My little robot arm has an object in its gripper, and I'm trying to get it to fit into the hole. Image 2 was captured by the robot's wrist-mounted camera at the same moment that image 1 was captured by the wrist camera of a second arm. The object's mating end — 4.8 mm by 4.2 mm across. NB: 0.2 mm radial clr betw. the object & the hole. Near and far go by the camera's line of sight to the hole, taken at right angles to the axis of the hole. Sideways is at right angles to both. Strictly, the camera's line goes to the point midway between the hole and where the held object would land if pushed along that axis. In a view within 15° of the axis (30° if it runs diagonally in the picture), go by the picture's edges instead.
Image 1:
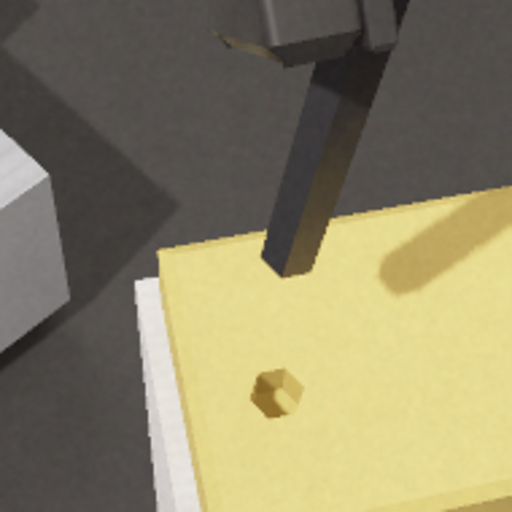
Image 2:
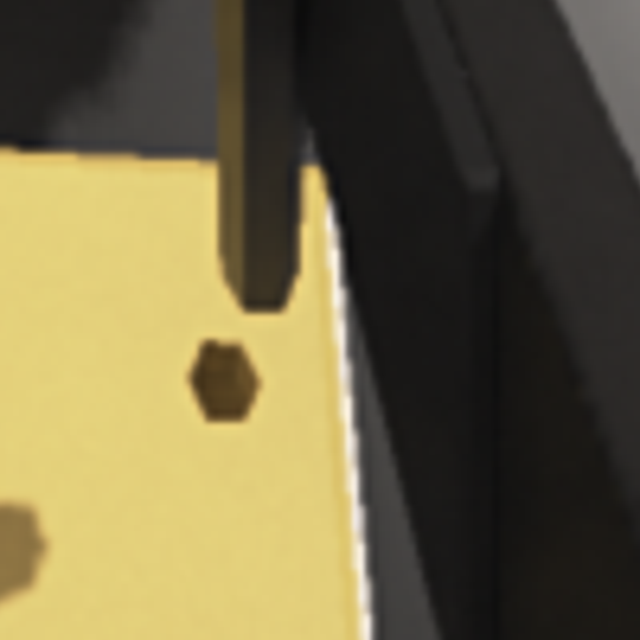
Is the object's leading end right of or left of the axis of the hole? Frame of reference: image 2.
right
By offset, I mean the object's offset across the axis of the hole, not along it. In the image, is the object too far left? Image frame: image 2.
No
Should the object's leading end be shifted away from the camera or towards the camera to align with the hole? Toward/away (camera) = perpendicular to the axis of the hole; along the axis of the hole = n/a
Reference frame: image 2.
away
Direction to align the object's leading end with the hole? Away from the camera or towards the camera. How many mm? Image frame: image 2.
away, 2 mm
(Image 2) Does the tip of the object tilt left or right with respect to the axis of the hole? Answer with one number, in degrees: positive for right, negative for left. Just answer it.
+4.5
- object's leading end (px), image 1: (288, 253)
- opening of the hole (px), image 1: (276, 393)
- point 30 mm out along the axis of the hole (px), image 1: (297, 259)
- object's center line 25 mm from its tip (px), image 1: (342, 86)
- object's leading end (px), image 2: (259, 273)
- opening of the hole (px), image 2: (223, 381)
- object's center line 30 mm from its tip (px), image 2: (262, 54)
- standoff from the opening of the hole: 26 mm
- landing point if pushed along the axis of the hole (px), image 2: (225, 420)
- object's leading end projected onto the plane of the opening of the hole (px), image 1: (272, 371)
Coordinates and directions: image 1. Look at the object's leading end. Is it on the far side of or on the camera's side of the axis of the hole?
far side
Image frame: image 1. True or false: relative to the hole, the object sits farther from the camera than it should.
True
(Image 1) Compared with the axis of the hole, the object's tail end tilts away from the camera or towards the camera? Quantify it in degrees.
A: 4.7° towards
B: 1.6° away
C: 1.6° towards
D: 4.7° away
B
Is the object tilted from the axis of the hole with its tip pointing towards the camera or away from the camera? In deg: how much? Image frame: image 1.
towards, 1.6°
